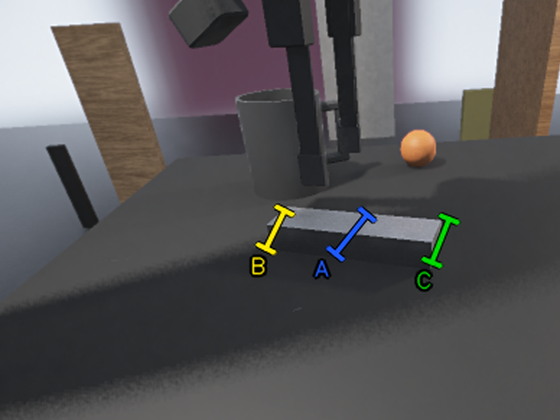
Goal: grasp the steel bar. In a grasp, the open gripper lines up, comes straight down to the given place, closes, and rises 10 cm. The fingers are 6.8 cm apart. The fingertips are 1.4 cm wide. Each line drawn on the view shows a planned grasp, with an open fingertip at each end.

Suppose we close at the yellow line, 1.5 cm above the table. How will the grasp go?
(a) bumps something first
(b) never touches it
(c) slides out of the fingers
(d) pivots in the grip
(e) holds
d
